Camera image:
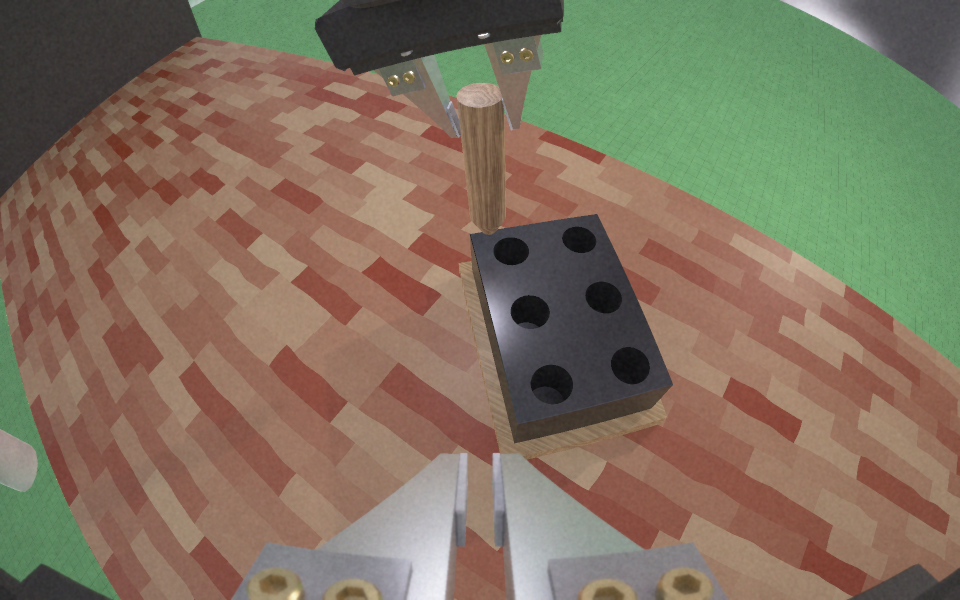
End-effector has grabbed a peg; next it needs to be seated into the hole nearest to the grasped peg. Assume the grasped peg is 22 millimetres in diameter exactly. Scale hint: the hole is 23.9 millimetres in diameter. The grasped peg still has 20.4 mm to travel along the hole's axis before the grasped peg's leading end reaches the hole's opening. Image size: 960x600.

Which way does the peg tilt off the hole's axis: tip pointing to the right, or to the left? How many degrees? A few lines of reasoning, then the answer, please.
Tip at (488,228)
50 mm back along its center line: (485,170)
If it were straight, that would be at (487,168)
The difference has a component of 2.3 px to the left
At about 1.83 px/mm, that's 2.3 / 1.83 = 1.3 mm
Its top leans asin(1.3 / 50) = 1° that way, so its tip points to the right
So: Right, 1°
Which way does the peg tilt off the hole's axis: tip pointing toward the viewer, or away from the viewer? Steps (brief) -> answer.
Tip at (488,228)
50 mm back along its center line: (485,170)
If it were straight, that would be at (487,168)
The difference has a component of 2.1 px toward the viewer
At about 1.17 px/mm, that's 2.1 / 1.17 = 1.8 mm
Its top leans asin(1.8 / 50) = 2° that way, so its tip points away from the viewer
So: Away
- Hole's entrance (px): (511,250)
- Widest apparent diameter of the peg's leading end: 16 px
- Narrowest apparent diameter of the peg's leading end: 12 px
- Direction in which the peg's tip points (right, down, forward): [0.06, 0.51, 0.86]
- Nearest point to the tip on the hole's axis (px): (512,230)
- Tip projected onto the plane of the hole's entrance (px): (489,249)
